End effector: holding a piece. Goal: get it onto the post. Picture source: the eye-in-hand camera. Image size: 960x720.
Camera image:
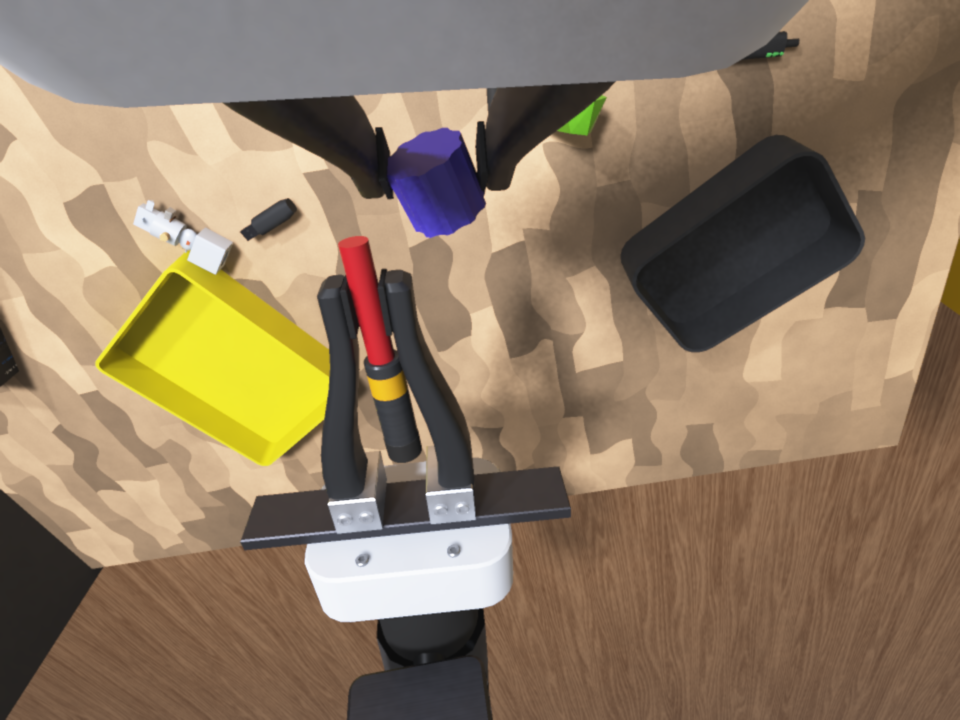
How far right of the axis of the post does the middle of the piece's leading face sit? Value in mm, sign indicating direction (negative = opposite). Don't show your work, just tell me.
28.4

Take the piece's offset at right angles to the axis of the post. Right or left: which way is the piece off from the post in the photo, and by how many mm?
Right, 28.4 mm

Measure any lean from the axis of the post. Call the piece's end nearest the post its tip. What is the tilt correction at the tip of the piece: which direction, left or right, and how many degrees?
Left, 17°

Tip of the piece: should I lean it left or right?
Left.

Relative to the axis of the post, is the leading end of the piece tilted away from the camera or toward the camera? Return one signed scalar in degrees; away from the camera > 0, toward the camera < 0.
12

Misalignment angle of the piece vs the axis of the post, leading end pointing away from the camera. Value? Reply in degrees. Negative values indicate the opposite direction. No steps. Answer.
12
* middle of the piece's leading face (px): (449, 211)
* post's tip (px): (353, 241)
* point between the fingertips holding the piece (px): (434, 172)
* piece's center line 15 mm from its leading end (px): (428, 165)
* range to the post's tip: 16.1 cm
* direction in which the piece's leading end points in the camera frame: [0.34, 0.60, 0.72]
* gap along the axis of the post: 4.1 mm
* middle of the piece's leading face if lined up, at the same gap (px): (349, 227)
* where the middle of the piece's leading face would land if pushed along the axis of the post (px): (451, 225)
